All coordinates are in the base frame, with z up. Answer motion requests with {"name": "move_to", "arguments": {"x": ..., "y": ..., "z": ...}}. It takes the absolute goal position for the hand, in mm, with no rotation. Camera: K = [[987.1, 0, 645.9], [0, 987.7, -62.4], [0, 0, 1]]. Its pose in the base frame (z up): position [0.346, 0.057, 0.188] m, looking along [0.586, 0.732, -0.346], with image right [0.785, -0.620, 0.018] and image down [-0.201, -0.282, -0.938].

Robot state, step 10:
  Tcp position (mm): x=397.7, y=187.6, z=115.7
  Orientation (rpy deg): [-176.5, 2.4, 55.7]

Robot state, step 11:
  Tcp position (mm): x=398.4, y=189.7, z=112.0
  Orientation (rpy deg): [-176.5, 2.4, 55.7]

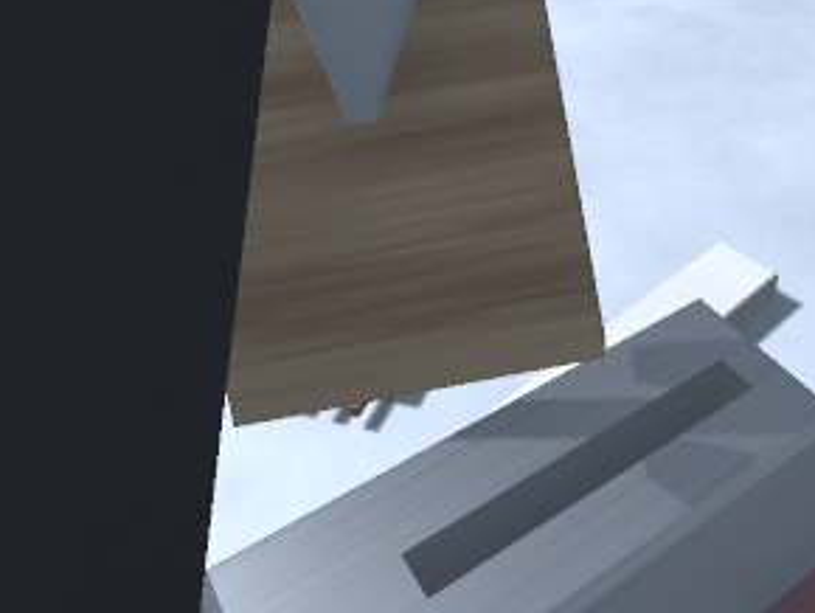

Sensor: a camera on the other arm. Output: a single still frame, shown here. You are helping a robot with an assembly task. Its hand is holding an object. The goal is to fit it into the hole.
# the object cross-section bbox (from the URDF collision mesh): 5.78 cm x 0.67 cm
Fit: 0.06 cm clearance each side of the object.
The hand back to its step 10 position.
{"name": "move_to", "arguments": {"x": 397.7, "y": 187.6, "z": 115.7}}

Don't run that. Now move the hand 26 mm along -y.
{"name": "move_to", "arguments": {"x": 398.4, "y": 163.7, "z": 112.0}}
